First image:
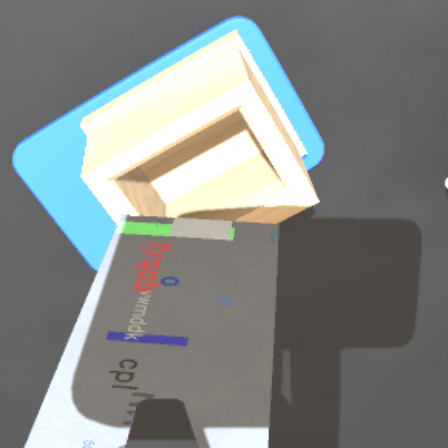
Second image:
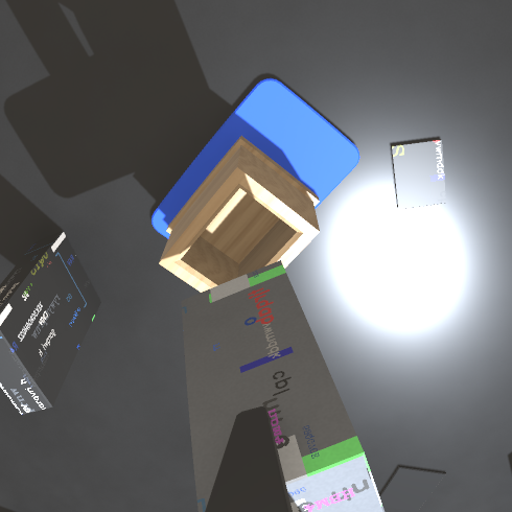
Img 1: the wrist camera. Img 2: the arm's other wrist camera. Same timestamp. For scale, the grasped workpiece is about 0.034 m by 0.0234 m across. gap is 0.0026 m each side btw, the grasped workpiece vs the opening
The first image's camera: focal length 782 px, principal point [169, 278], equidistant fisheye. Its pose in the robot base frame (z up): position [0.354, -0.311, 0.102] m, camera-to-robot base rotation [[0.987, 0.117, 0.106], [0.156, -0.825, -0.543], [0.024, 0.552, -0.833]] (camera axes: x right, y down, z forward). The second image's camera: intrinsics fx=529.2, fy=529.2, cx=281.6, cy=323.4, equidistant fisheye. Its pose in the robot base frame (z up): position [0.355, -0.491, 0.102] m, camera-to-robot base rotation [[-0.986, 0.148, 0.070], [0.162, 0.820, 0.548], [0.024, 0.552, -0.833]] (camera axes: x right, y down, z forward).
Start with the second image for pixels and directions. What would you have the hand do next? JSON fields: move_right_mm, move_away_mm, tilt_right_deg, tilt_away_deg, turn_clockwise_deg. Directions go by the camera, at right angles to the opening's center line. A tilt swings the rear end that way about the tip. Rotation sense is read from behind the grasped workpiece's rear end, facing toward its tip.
{"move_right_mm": -4.3, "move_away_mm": -1.2, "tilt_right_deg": -9, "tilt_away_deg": 2, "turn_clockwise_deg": -31}
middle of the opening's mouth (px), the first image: [202, 188]
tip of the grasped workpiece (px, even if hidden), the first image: [199, 265]
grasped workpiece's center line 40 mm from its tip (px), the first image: [175, 375]
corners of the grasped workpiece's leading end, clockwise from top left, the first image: [124, 215], [277, 224], [270, 312], [127, 302]
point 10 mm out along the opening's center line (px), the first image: [204, 206]
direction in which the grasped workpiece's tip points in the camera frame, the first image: [0.14, -0.51, 0.85]
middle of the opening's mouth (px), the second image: [237, 247]
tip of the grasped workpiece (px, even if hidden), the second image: [243, 308]
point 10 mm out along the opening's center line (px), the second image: [236, 258]
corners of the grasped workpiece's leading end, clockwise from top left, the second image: [182, 300], [279, 261], [301, 316], [210, 352]
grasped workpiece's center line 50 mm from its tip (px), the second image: [269, 410]
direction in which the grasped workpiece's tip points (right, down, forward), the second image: [-0.19, -0.53, 0.83]
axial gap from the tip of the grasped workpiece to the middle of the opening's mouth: 43 mm
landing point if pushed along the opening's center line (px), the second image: [247, 251]
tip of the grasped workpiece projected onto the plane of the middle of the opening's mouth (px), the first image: [190, 179]

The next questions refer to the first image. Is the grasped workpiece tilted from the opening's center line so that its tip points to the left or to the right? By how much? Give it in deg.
right, 9°

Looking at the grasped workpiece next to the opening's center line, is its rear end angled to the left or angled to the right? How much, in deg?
left, 9°
